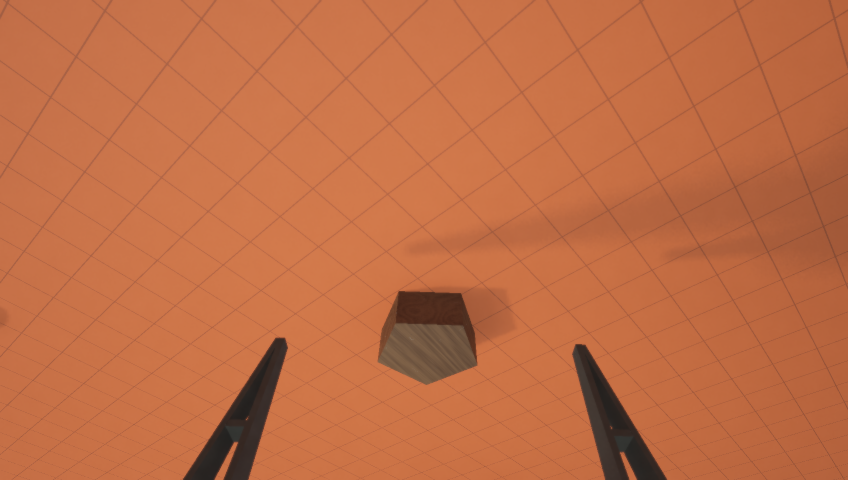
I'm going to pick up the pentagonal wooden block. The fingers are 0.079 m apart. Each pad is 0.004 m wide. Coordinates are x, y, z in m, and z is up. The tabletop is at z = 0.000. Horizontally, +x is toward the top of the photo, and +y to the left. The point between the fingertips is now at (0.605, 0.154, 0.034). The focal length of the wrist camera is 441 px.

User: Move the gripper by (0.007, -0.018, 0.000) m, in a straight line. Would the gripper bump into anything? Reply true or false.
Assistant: false

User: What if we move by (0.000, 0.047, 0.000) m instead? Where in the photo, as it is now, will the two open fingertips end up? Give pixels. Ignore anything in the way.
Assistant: (118, 339) and (402, 345)

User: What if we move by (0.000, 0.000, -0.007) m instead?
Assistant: (293, 323) and (567, 329)

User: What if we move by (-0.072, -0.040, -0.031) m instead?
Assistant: (429, 394) and (613, 398)

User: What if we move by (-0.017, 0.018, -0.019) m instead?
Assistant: (258, 329) and (495, 334)

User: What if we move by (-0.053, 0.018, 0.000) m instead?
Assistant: (263, 438) and (488, 444)

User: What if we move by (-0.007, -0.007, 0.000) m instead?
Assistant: (315, 359) and (593, 365)
